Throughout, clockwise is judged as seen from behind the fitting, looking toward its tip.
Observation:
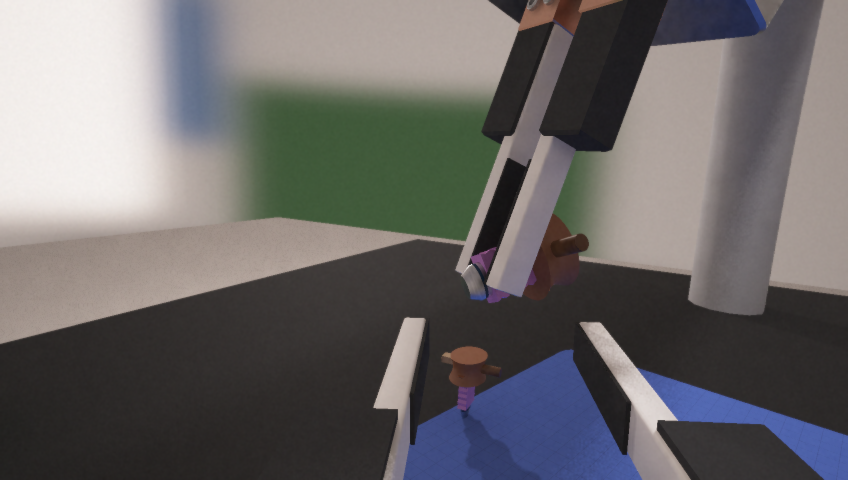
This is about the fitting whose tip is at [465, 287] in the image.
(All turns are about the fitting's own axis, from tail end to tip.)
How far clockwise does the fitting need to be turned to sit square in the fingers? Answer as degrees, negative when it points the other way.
-22
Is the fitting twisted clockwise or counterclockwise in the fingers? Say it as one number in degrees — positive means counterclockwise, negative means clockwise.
-22
